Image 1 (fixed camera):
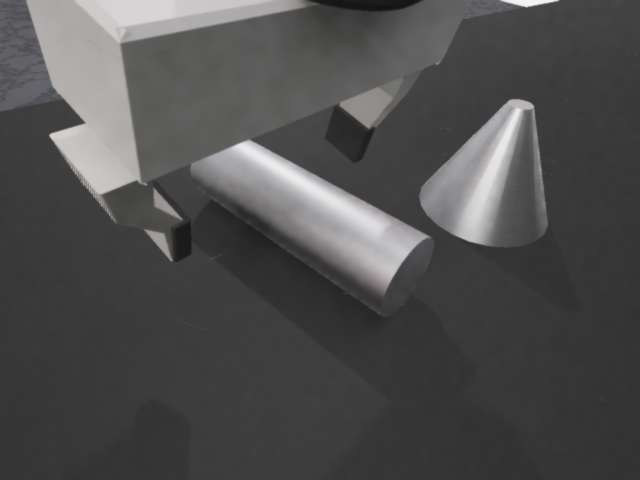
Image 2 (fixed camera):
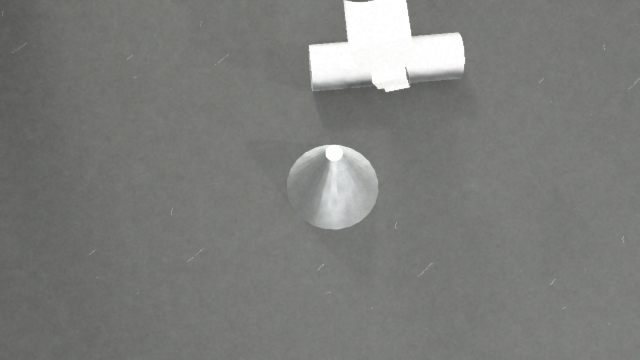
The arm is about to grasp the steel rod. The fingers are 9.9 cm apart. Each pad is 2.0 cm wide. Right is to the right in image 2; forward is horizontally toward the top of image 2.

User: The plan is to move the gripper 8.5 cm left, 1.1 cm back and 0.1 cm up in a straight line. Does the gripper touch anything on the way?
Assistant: No.
